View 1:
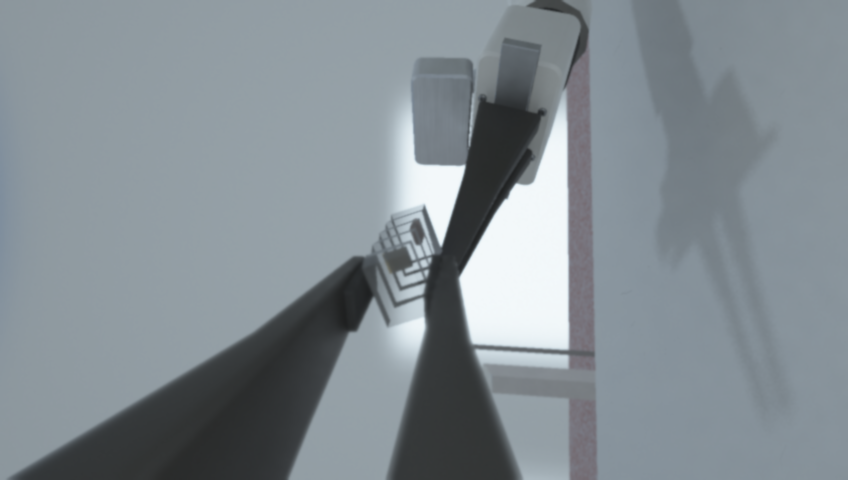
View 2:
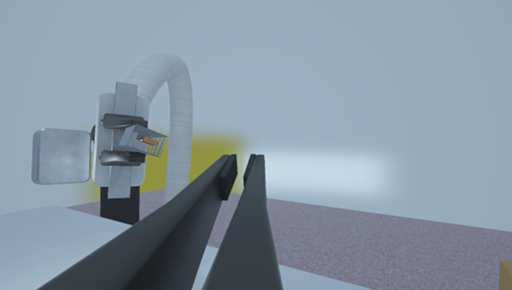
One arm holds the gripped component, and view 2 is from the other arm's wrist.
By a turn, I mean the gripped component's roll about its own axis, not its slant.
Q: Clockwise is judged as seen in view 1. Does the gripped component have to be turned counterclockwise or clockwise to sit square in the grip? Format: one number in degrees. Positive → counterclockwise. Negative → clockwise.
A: -18

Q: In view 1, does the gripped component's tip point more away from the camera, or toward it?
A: Away

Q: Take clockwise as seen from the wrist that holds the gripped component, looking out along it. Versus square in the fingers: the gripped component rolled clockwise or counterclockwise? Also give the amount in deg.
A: 18° counterclockwise
